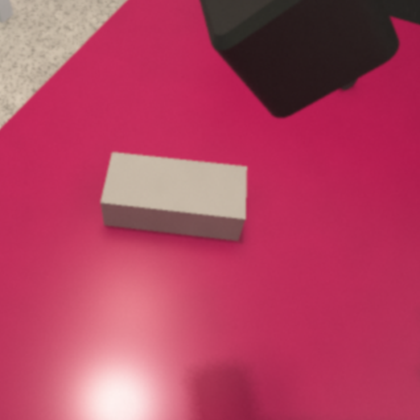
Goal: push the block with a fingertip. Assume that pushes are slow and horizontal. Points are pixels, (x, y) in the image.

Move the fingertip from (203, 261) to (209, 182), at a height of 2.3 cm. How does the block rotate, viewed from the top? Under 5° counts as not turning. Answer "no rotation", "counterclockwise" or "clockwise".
counterclockwise
